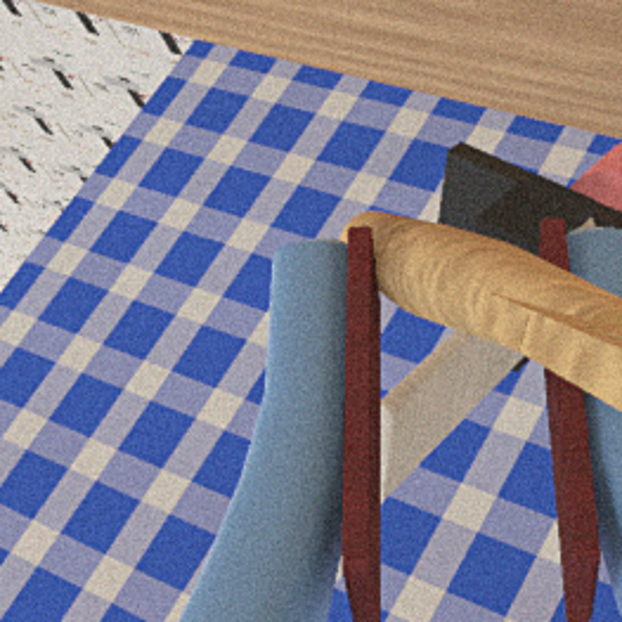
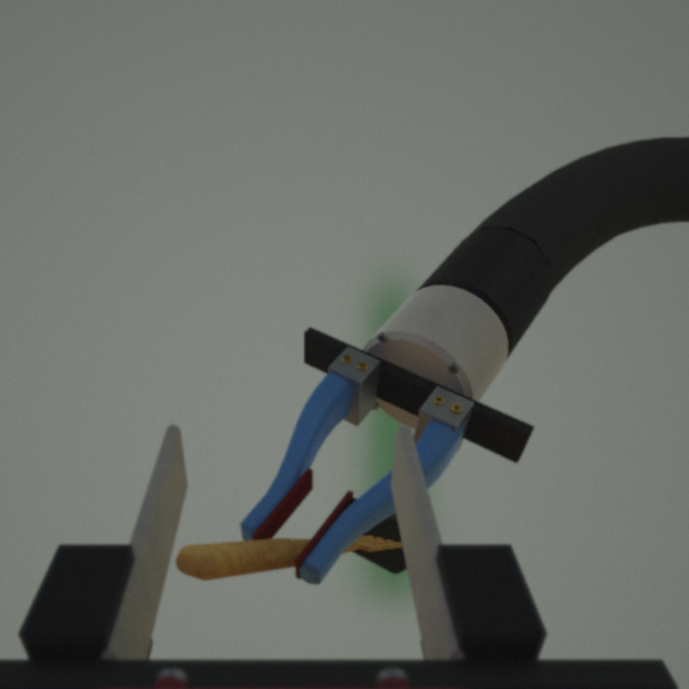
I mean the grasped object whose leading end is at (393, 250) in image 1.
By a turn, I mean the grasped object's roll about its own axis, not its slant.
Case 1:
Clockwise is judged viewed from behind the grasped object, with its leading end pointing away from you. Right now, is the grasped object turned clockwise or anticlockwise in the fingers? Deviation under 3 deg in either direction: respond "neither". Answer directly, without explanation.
clockwise
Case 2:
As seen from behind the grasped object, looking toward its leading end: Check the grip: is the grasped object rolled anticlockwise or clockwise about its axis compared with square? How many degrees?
clockwise, 18 deg
